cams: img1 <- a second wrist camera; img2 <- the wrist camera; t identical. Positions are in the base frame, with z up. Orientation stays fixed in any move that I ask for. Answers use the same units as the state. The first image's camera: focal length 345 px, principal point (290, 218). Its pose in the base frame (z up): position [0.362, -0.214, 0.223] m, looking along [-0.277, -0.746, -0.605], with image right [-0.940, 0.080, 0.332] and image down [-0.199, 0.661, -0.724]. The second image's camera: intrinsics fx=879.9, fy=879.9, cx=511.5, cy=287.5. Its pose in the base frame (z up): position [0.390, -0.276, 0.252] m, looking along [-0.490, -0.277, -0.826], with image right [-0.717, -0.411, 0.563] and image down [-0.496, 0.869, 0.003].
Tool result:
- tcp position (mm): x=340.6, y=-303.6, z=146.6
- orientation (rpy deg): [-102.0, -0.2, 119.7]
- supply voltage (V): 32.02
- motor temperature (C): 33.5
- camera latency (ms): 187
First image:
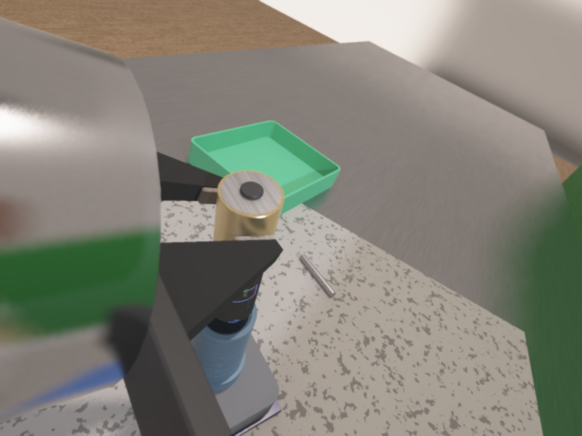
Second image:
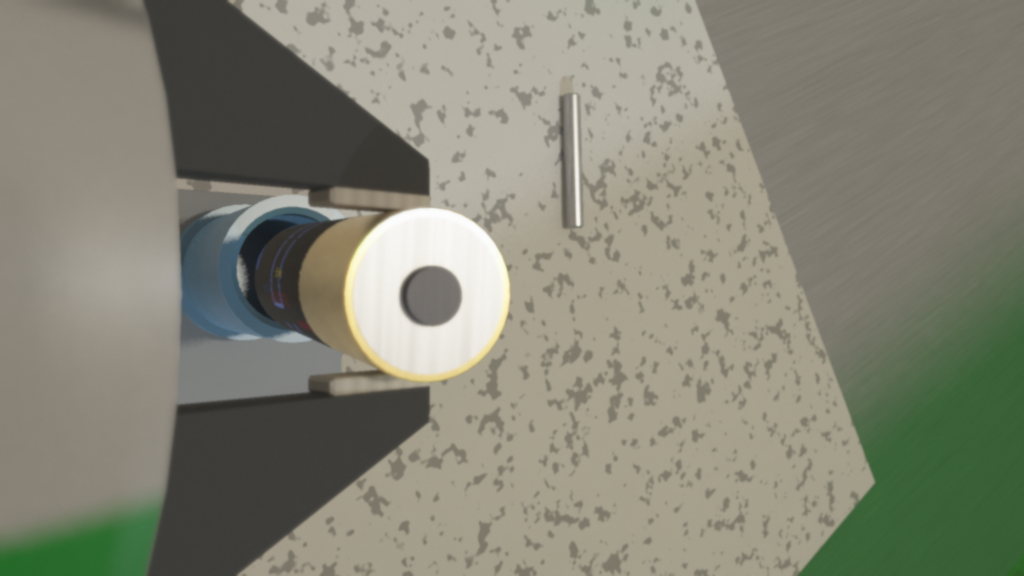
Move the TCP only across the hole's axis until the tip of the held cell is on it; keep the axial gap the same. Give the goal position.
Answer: x=341.6, y=-305.4, z=146.6
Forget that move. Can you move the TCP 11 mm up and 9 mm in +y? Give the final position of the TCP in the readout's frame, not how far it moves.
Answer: x=340.6, y=-294.6, z=157.6
